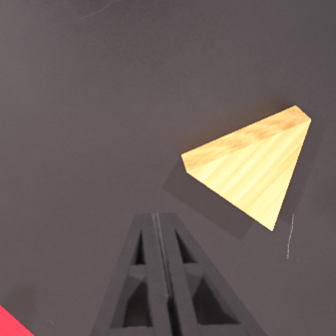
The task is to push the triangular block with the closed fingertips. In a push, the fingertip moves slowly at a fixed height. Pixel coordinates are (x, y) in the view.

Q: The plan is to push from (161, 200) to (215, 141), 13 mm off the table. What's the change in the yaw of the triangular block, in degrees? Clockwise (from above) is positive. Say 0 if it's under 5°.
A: 39
